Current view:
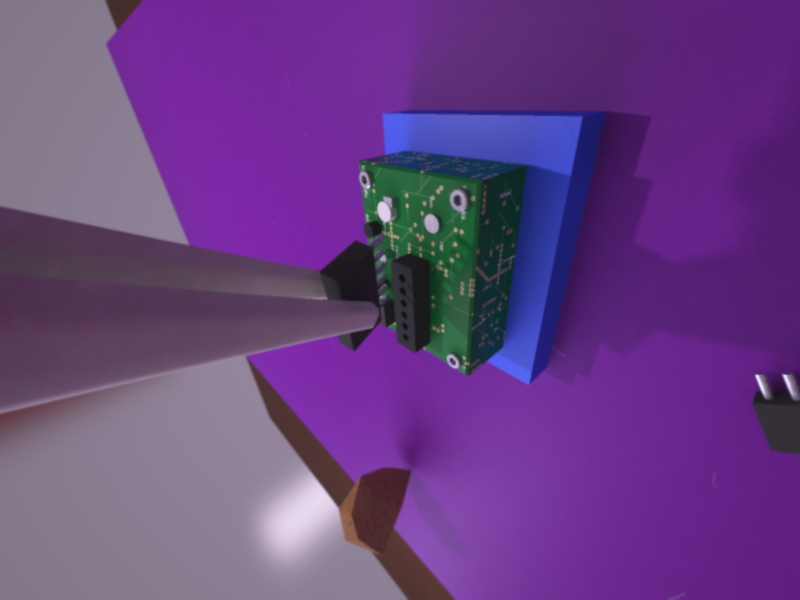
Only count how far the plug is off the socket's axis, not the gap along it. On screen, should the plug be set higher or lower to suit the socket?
lower

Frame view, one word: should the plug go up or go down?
down

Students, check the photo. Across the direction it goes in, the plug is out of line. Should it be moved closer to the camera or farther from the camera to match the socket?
Farther

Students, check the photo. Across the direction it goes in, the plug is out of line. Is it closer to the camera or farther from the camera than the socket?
Closer

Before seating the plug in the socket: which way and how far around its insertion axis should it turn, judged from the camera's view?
counterclockwise 11.8°

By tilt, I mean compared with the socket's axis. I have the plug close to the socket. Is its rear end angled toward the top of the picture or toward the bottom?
Bottom
